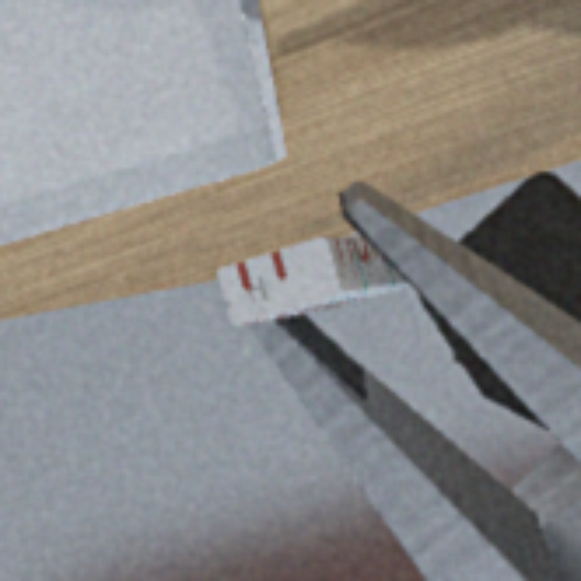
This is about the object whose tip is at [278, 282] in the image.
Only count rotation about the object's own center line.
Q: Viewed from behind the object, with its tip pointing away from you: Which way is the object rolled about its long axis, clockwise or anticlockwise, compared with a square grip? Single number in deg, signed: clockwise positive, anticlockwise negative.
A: -24

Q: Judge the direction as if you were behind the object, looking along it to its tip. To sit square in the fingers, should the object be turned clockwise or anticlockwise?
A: Clockwise

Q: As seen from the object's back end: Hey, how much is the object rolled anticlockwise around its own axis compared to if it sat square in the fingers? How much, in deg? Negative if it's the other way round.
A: 24

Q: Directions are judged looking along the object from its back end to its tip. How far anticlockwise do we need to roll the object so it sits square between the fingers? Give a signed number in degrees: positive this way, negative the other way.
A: -24
